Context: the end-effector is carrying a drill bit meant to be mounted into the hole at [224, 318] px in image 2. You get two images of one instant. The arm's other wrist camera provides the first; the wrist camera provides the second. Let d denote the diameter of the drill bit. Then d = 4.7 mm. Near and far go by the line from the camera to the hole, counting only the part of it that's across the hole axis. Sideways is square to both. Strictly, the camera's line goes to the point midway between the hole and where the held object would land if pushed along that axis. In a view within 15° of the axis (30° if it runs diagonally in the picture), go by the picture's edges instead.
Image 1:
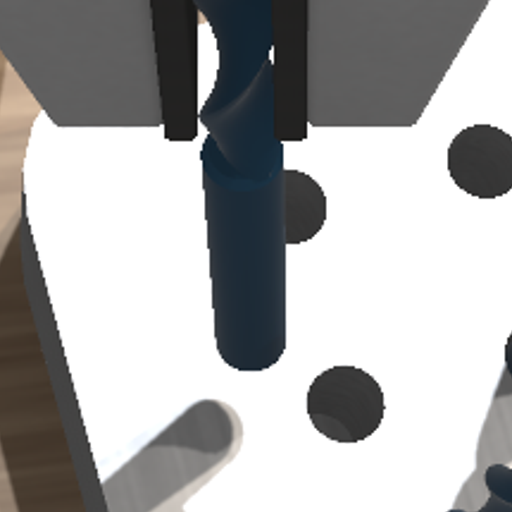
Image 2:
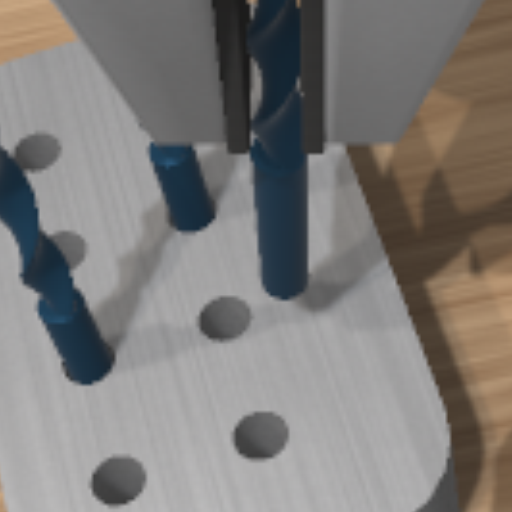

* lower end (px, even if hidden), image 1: (251, 342)
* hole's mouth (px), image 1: (345, 404)
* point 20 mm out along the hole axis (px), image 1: (394, 322)
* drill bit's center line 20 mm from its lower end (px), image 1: (244, 193)
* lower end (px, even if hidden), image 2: (284, 279)
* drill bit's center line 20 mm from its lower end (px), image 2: (280, 178)
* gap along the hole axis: 8.5 mm
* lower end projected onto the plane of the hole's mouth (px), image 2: (297, 327)
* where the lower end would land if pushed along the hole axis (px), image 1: (237, 376)
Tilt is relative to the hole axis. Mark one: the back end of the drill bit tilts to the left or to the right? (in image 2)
right
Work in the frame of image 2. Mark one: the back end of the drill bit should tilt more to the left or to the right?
left
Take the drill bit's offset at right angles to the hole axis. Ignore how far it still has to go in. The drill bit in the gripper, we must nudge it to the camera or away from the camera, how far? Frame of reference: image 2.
Away from the camera, 3.6 mm.
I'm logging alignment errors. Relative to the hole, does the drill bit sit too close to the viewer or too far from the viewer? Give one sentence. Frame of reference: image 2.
It sits too close to the viewer.
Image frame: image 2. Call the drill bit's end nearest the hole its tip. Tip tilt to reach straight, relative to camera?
11° toward the camera.
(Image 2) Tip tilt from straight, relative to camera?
11° away from the camera.
